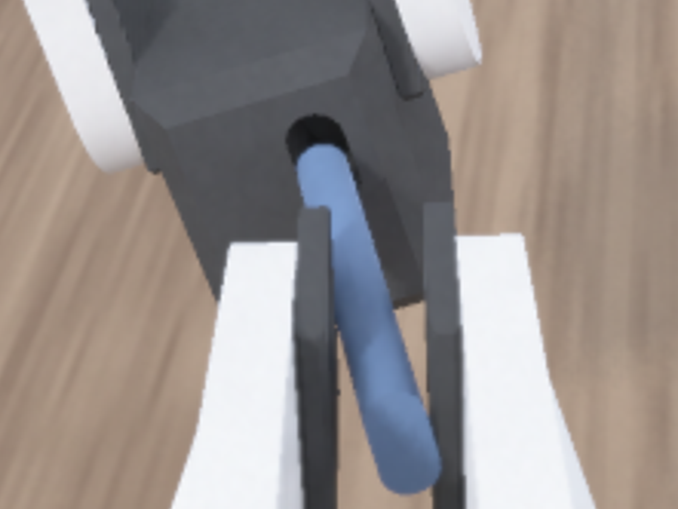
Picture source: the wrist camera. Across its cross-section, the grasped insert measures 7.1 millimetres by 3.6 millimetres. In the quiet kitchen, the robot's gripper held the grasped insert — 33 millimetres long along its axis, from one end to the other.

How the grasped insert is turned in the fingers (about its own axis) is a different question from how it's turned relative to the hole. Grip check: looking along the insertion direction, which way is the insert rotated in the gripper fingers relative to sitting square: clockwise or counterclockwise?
Counterclockwise

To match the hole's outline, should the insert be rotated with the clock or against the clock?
against

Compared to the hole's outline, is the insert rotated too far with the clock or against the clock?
with

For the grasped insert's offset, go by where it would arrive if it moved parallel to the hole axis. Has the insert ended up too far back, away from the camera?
Yes

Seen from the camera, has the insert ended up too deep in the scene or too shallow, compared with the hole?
Too deep

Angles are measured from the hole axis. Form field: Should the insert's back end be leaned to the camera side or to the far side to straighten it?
The back end should be leaned 3° to the far side.

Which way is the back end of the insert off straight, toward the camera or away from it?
Toward the camera, by 3°.

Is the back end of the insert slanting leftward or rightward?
It slants rightward.
